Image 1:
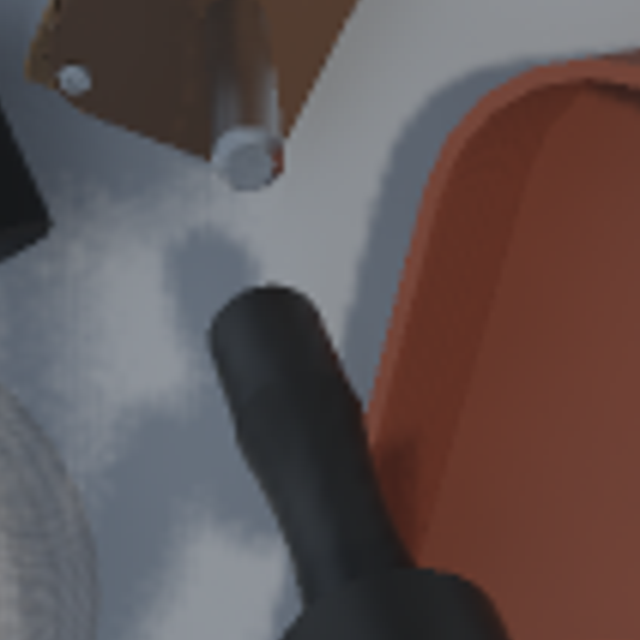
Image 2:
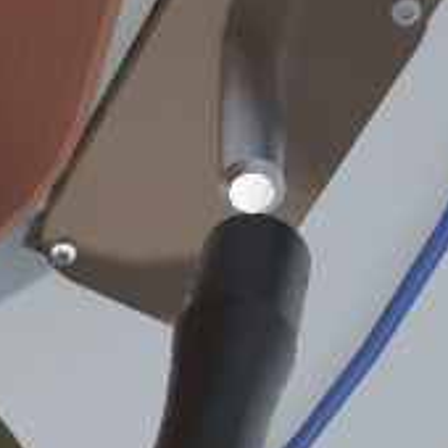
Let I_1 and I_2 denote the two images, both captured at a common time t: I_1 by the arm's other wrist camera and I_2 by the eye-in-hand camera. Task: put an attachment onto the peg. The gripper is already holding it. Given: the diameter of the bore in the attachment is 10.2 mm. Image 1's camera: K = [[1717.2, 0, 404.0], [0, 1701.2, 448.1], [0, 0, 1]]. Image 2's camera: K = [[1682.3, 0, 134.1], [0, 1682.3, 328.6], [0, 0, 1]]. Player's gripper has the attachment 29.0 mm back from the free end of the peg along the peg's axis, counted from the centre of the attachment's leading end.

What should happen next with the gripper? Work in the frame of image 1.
Swing the attachment's tail end 8 degrees to the left, pivoting on its leading end. Move the attachment 7 mm nearer to the camera. Then guide it straight on.

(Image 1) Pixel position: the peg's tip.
(249, 165)

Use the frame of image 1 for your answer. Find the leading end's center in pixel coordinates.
(265, 333)

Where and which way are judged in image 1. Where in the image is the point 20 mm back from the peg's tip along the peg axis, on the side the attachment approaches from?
(257, 245)

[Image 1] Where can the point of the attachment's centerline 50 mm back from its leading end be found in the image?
(368, 609)

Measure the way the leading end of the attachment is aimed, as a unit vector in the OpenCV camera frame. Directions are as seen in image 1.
[-0.26, -0.59, 0.77]

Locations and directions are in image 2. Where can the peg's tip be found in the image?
(252, 193)

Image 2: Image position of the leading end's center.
(256, 259)

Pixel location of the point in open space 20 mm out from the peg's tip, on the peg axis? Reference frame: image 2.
(254, 268)

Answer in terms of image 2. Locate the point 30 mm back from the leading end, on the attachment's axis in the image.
(219, 403)

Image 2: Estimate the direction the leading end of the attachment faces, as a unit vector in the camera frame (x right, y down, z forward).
[0.19, -0.56, 0.81]

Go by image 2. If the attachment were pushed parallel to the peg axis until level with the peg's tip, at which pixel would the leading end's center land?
(253, 149)

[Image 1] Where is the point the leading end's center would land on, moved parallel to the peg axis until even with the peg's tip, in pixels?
(253, 211)
